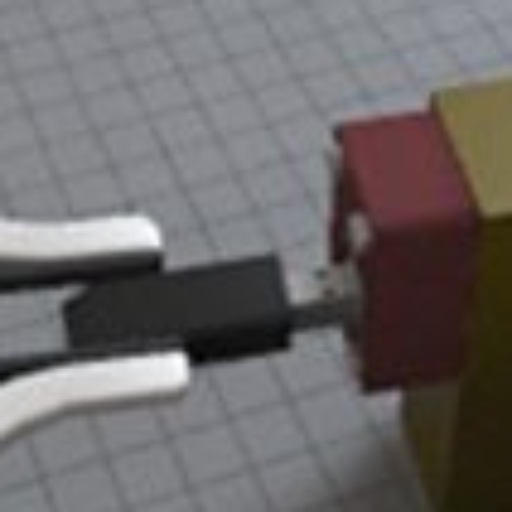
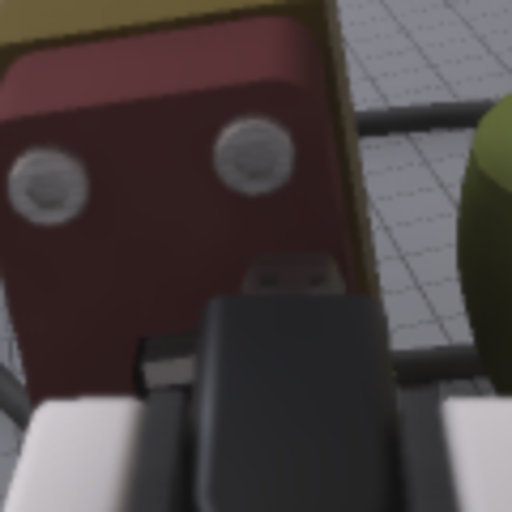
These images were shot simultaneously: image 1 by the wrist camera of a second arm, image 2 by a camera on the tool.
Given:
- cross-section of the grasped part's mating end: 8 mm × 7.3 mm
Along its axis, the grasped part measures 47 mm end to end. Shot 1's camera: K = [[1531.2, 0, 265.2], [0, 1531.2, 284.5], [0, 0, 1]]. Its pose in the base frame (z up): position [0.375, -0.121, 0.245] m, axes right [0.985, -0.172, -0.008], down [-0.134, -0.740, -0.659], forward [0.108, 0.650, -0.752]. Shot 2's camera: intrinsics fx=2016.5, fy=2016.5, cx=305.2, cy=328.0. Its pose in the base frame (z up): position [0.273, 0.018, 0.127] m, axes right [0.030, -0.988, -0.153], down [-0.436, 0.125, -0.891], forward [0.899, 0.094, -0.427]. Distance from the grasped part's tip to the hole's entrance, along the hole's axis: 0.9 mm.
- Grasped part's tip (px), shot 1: [358, 289]
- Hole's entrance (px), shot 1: [347, 269]
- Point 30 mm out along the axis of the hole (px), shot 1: [168, 298]
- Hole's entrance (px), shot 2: [183, 375]
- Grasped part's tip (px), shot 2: [293, 292]
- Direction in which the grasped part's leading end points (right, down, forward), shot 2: [-0.01, -0.43, 0.90]
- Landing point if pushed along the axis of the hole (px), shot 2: [293, 287]
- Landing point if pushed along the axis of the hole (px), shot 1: [364, 288]
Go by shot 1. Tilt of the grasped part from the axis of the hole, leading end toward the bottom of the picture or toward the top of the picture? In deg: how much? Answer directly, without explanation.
0.0 degrees
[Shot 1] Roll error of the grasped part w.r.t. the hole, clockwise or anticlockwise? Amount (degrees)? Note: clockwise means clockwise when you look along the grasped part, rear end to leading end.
8.8 degrees clockwise
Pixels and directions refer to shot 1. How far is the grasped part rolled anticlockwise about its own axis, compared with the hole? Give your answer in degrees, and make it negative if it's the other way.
-8.8
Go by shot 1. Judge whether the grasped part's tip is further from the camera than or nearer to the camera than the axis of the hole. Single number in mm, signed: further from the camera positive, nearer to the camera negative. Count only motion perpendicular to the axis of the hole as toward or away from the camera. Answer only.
-11.1
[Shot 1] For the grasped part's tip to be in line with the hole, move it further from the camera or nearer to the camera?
Further
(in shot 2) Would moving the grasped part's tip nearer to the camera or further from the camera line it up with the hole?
Further
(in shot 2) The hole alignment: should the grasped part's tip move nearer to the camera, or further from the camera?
Further
